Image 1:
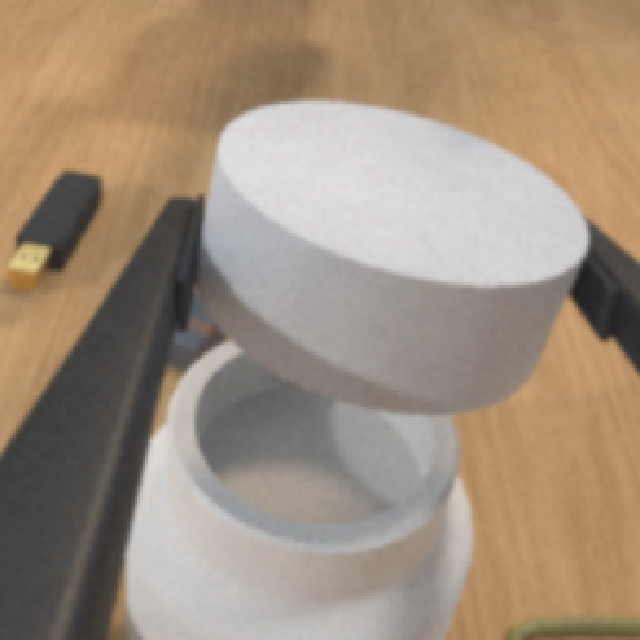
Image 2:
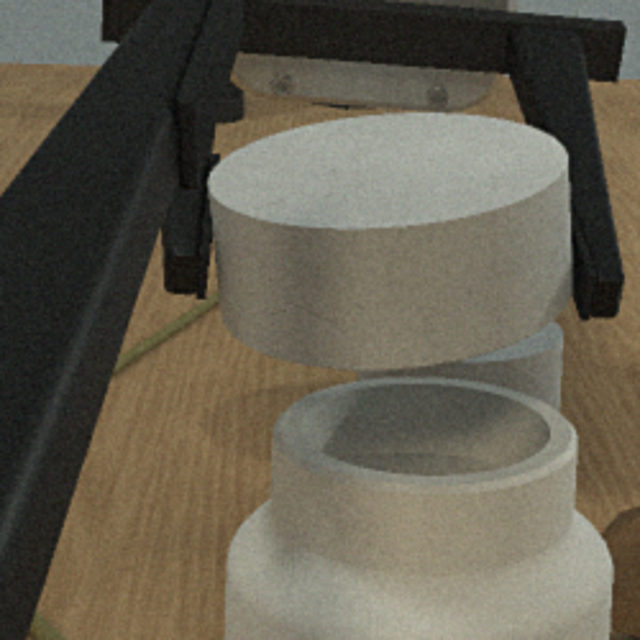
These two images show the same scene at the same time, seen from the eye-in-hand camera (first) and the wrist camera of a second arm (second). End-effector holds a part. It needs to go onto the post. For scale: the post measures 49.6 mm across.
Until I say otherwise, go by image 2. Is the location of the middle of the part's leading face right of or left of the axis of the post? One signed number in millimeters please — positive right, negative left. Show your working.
Bottom at (397, 292), post at (425, 425)
Gap along the axis ≈ 23.7 mm
Pushed straight on, it lands at (392, 438)
Its miss has a component of 32.9 px left
Scale that way ≈ 6.22 px/mm
Offset = 32.9 / 6.22 = 5.3 mm
So: -5.3
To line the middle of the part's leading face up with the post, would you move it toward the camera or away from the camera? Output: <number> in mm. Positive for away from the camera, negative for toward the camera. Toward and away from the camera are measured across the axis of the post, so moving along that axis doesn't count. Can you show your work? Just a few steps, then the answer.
Image 2: bottom at (397, 292), post at (425, 425)
Image 1: bottom at (368, 297), post at (315, 421)
Let g be the gap along the axis, d the offset away from image 2's camera, and s the offset to the right in image 2
s ≈ -5.3 mm
In image 2 it looks 20.1 mm out along the axis: 0.94 g + 0.35 d = 20.1
In image 1 it looks 20.4 mm out along the axis: 0.68 g - 0.73 d - 0.03 s = 20.4
Solving: g = 23.5 mm, d = -5.8 mm
So: 5.8
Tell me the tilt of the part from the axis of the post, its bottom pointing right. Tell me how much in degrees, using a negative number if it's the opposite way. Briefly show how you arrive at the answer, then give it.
Bottom at (397, 292)
20 mm back along its center line: (389, 171)
If it were straight, that would be at (402, 167)
The difference has a component of 12.4 px left
At about 6.45 px/mm, that's 12.4 / 6.45 = 1.9 mm
Its upper end leans asin(1.9 / 20) = 5° that way, so its bottom points right
So: 5
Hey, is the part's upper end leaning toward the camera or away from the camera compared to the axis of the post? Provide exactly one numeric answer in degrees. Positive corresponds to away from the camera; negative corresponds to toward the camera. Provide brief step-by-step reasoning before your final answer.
Bottom at (397, 292)
20 mm back along its center line: (389, 171)
If it were straight, that would be at (402, 167)
The difference has a component of 3.2 px toward the camera
At about 1.29 px/mm, that's 3.2 / 1.29 = 2.5 mm
Its upper end leans asin(2.5 / 20) = 7° that way, so its bottom points away from the camera
So: -7
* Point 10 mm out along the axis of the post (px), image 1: (322, 379)
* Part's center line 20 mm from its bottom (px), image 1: (401, 186)
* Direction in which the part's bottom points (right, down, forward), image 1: [-0.21, 0.85, 0.48]
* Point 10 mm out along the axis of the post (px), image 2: (428, 366)
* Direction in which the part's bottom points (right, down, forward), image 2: [0.05, 0.97, 0.23]
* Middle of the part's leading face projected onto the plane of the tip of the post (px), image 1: (348, 401)
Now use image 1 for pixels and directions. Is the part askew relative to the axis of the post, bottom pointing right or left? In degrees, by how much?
Left, 5°
